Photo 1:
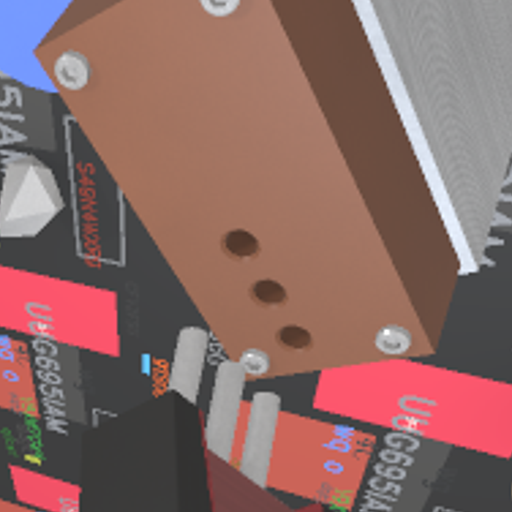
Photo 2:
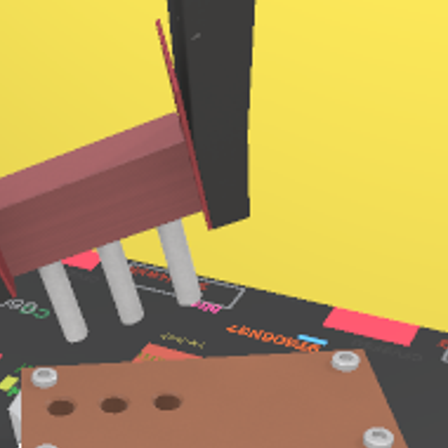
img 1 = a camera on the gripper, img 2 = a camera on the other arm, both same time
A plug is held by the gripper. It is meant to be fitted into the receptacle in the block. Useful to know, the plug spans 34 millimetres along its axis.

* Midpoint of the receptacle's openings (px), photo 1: (268, 294)
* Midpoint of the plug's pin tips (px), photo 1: (232, 367)
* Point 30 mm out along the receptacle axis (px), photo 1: (216, 411)
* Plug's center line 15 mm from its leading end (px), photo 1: (217, 446)
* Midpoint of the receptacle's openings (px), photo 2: (113, 403)
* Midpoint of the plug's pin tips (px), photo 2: (132, 317)
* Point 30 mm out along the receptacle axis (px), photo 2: (114, 282)
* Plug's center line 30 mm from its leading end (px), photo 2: (87, 182)
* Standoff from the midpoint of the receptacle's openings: 23.3 mm
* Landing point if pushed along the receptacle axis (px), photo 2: (130, 408)
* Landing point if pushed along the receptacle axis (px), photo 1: (272, 277)
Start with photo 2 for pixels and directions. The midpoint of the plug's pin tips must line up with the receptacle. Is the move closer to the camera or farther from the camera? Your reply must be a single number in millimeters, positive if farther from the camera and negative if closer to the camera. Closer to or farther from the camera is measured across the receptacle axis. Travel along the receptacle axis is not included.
2.2
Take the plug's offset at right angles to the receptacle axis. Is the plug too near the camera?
Yes
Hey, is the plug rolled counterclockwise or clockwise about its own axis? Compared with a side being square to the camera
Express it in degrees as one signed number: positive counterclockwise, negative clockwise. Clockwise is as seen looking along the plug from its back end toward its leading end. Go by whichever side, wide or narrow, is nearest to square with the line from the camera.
-5
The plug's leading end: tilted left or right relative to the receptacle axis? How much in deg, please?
Right, 17°
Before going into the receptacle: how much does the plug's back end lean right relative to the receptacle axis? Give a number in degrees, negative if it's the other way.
-17
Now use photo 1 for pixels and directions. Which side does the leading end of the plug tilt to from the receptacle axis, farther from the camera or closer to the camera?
Closer
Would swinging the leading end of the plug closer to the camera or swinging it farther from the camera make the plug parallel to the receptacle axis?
Farther
